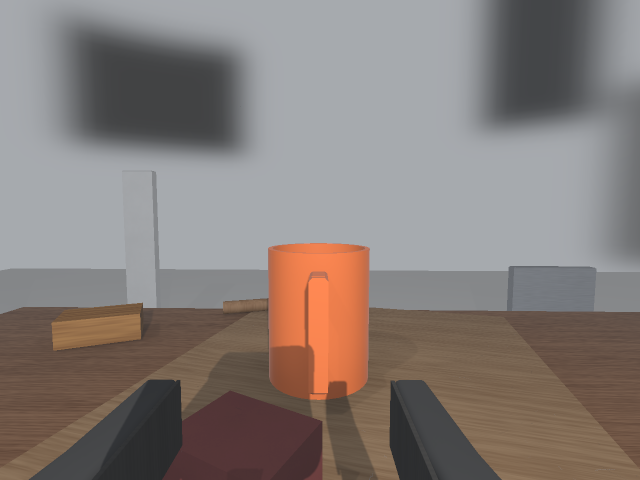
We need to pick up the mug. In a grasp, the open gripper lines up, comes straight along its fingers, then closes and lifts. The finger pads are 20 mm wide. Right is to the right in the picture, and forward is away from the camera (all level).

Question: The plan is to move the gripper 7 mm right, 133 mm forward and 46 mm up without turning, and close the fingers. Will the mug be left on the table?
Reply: Yes.

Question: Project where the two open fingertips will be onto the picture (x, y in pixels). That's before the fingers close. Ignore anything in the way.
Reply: (269, 232) and (361, 232)
